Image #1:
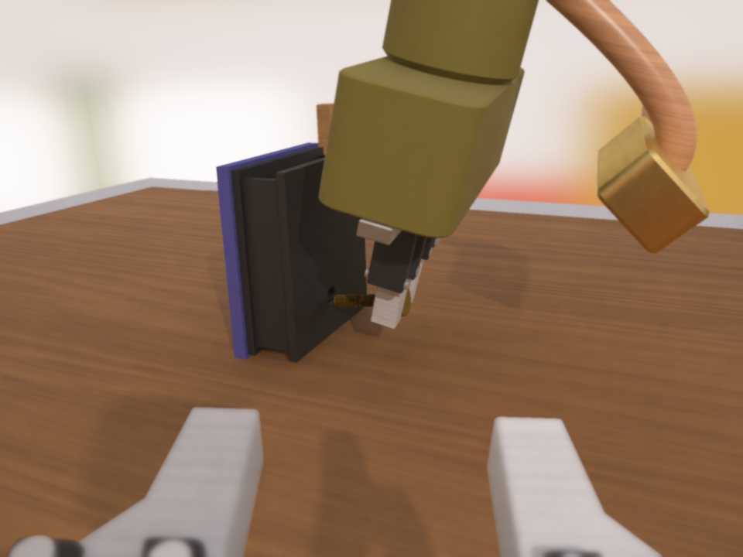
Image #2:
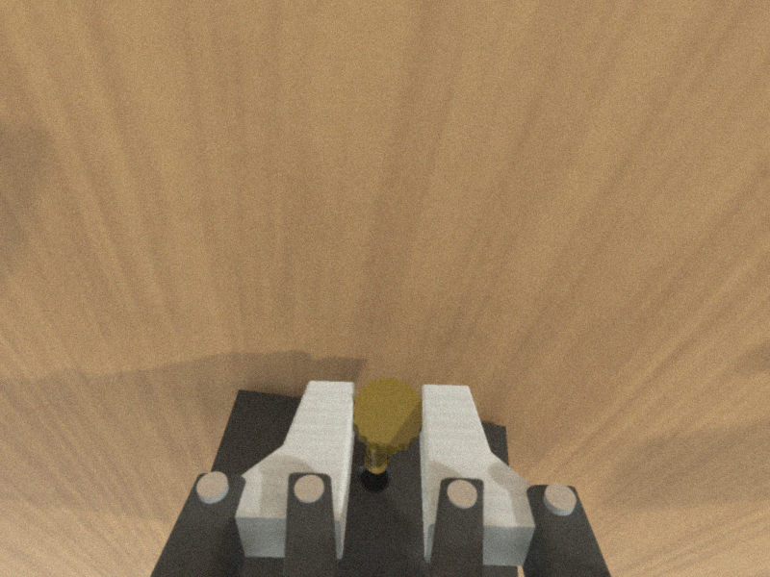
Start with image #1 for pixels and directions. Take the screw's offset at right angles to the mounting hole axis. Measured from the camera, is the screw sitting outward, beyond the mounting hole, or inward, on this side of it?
Outward

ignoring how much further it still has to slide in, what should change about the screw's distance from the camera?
make it closer

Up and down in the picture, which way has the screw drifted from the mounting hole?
Down

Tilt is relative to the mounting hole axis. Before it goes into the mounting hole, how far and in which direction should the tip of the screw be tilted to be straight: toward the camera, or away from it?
2.5° toward the camera

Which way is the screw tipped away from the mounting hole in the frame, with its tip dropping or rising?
dropping

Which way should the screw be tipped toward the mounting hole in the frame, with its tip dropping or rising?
rising
